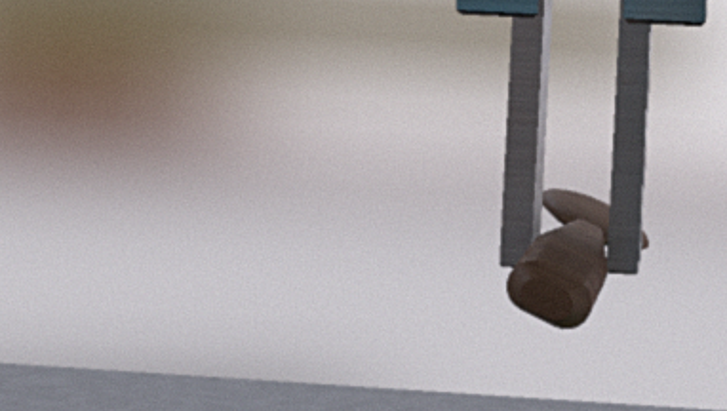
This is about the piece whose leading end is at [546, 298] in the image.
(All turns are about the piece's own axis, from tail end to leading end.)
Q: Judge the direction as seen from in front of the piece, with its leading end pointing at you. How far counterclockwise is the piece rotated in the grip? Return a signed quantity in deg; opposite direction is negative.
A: -22.6
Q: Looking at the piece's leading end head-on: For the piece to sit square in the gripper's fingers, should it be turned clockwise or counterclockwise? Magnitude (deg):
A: Counterclockwise, 22.6 degrees
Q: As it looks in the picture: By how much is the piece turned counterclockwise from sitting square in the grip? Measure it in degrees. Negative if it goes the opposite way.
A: -22.6
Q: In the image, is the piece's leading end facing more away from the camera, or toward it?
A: Toward
